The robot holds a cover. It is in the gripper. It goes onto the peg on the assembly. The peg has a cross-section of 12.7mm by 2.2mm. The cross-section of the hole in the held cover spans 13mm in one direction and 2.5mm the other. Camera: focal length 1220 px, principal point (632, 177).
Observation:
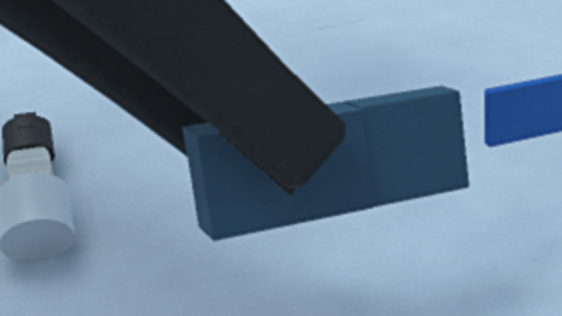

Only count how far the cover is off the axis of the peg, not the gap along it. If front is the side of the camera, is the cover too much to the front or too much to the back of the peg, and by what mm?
Too much to the front, 9.1 mm.

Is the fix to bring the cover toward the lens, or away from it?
Away from the lens, 9.1 mm.

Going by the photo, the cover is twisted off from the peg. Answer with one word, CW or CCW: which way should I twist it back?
CW

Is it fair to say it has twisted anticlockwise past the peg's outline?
Yes

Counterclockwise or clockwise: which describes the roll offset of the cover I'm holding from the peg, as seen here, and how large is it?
Counterclockwise, 16°.

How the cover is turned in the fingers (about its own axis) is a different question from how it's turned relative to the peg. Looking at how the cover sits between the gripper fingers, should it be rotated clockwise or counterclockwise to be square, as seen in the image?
Counterclockwise

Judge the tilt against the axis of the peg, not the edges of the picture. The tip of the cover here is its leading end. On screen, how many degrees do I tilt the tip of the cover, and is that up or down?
2°, up

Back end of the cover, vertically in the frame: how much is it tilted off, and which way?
2°, up

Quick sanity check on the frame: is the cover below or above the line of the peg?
Below

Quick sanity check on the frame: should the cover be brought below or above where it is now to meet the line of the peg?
Above

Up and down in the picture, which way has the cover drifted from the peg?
Down
